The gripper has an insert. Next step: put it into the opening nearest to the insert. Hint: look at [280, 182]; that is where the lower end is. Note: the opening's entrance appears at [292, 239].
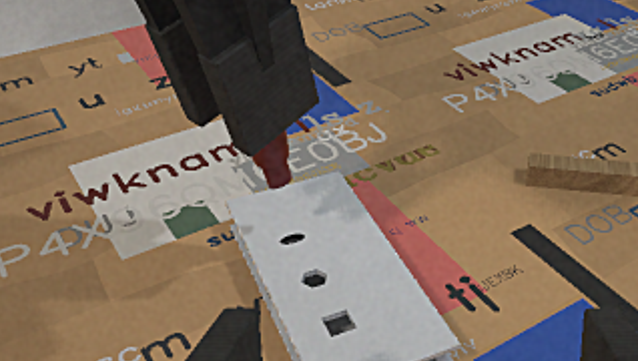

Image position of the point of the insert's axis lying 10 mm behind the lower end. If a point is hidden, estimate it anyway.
[272, 157]
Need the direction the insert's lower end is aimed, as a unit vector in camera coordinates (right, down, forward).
[0.06, 0.57, 0.82]
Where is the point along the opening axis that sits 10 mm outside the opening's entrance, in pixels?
[288, 213]
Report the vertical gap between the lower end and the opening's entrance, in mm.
21.5 mm
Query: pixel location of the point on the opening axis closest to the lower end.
[284, 181]
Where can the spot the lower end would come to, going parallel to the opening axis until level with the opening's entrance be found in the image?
[288, 240]
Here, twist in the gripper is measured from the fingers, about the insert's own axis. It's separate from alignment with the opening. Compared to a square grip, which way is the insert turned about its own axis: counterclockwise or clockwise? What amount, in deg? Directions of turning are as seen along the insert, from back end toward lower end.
Unclear from this view: somewhere between 30° clockwise and 0°. A closer look or another angle would help.
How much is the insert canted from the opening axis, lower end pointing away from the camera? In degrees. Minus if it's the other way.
+10
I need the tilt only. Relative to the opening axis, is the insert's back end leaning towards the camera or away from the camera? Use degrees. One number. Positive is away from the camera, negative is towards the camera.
-10
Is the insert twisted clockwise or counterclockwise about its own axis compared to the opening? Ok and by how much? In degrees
Can't tell exactly from this view: somewhere between 21° clockwise and 9° counterclockwise. A closer look or another angle would help.
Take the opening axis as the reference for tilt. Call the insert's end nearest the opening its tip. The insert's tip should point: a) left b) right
a
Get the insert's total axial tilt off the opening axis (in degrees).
12°
